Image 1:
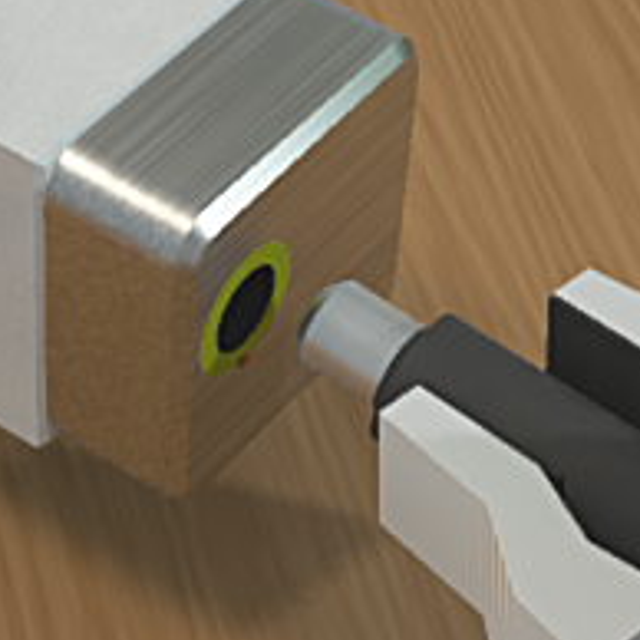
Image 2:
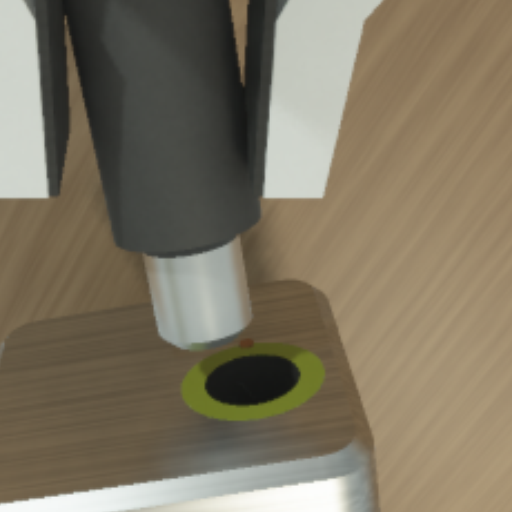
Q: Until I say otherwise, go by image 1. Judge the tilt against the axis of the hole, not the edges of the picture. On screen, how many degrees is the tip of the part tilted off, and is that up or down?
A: 3.5°, up
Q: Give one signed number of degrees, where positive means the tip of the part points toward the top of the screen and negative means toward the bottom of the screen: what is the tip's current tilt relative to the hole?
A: 3.5
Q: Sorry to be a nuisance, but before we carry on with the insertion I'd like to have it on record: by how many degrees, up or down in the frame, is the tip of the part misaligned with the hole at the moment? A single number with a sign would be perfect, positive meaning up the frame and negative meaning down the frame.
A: +3.5°
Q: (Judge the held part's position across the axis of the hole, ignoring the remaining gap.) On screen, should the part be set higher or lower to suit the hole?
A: lower
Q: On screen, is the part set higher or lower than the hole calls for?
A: higher
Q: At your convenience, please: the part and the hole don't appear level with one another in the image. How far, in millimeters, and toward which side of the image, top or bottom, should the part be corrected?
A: Toward the bottom, 3.5 mm
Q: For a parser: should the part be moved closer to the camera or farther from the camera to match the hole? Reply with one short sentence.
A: It should be moved closer to the camera.
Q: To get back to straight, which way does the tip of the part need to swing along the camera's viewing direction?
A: Away from the camera
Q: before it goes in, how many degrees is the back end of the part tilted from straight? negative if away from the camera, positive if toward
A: -4.8°
